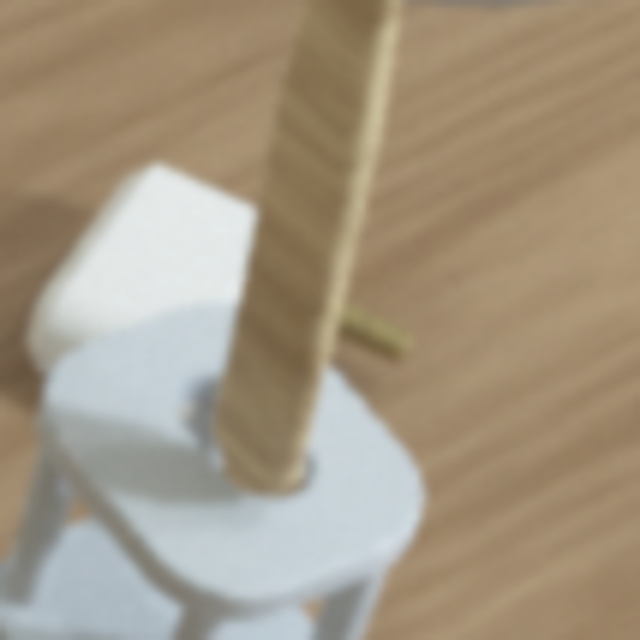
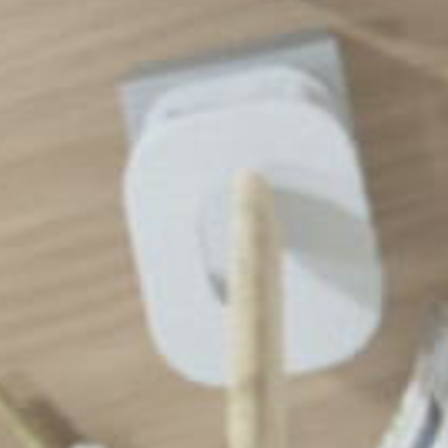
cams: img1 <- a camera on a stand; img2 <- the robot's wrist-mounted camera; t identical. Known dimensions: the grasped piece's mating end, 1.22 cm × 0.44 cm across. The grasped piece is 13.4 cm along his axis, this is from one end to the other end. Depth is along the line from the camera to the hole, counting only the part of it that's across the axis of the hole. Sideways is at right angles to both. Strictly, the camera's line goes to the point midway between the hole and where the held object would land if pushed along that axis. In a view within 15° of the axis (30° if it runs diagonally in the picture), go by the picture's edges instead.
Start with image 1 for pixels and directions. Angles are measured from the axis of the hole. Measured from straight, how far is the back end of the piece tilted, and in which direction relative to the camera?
7°, away from the camera

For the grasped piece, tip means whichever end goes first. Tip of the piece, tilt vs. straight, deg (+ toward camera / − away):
7°

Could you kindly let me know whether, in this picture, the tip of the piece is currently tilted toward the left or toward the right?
The tip is tilted toward the right.

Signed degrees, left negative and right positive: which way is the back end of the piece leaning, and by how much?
-4°

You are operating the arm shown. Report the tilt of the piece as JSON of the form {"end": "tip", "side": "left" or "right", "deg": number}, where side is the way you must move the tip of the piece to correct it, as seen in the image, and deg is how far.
{"end": "tip", "side": "left", "deg": 4}

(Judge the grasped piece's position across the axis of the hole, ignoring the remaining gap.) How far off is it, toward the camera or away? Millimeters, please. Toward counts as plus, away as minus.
+7 mm

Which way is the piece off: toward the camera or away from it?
Toward the camera, 7 mm.

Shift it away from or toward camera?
Away

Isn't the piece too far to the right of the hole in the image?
Yes
